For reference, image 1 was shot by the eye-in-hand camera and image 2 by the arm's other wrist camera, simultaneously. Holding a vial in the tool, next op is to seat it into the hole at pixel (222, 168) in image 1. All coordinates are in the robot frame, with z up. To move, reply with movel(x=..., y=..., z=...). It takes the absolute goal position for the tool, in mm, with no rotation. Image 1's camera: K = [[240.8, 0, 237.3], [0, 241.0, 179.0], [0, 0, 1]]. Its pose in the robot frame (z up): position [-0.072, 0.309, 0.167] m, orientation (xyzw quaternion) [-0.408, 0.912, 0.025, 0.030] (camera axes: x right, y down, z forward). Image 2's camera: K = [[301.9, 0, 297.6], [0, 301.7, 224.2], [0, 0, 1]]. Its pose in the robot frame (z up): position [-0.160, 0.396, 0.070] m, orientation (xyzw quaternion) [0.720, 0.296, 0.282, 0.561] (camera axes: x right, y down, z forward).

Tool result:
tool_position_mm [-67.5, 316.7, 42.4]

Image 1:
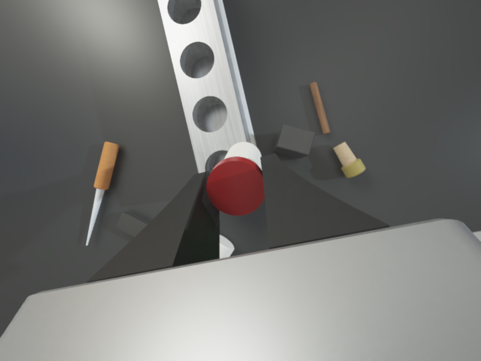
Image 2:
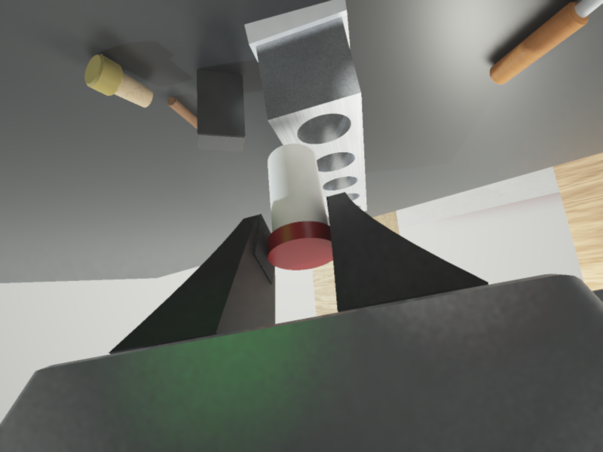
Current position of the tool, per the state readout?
[-67.5, 316.7, 42.4]
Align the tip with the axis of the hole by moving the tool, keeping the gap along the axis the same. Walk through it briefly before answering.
Now at [-67.5, 316.7, 42.4]
Move by [6.7, 16.5, -1.7]
x: -67.5 + 6.7 = -60.8
y: 316.7 + 16.5 = 333.2
z: 42.4 - 1.7 = 40.7
So: movel(x=-60.8, y=333.2, z=40.7)
